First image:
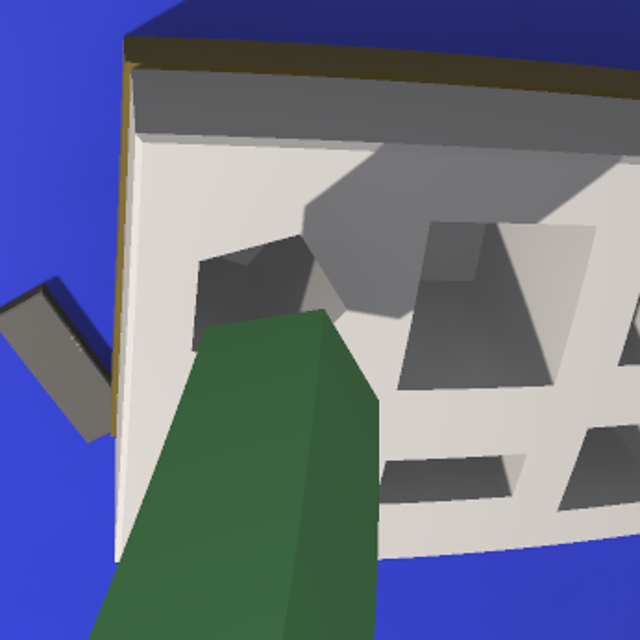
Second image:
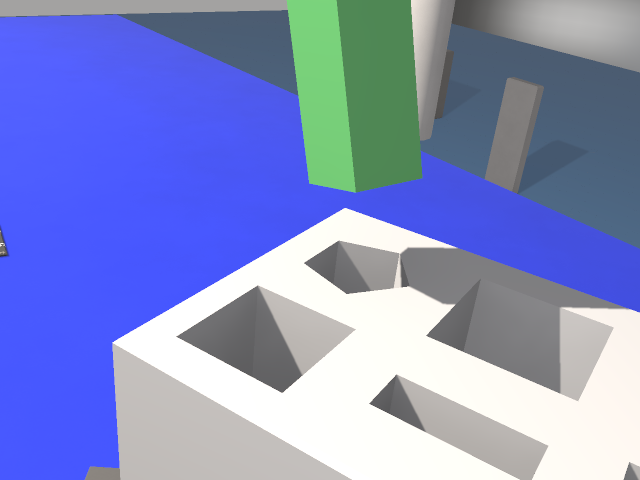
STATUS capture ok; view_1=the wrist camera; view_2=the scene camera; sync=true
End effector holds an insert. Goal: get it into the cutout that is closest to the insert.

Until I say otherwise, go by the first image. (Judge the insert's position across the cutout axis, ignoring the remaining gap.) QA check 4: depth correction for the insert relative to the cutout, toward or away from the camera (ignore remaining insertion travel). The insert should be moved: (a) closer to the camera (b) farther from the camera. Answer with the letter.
b
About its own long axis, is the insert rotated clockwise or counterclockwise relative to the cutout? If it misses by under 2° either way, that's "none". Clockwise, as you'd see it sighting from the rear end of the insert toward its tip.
none
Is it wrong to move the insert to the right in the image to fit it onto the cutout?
No
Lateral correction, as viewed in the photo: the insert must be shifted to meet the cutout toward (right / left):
Right
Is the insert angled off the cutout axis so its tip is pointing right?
yes
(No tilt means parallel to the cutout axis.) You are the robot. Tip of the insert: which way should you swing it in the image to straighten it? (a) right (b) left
b
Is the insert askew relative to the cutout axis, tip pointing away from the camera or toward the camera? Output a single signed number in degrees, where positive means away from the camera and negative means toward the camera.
5.7
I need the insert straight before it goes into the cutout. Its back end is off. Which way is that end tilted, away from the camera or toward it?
Toward the camera.
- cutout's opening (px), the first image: [264, 308]
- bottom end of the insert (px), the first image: [281, 388]
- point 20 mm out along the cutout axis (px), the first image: [280, 361]
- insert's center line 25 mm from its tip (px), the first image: [264, 478]
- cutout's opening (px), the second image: [359, 266]
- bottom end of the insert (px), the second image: [368, 176]
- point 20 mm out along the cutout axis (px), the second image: [368, 206]
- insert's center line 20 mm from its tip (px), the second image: [361, 105]
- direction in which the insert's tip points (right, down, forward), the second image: [0.11, 0.94, 0.32]
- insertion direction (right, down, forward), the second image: [-0.09, 0.88, 0.46]
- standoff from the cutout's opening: 29.2 mm
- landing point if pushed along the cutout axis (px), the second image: [355, 264]
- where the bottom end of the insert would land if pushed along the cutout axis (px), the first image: [257, 307]
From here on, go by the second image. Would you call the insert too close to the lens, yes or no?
No
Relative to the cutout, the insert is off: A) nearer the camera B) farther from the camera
B
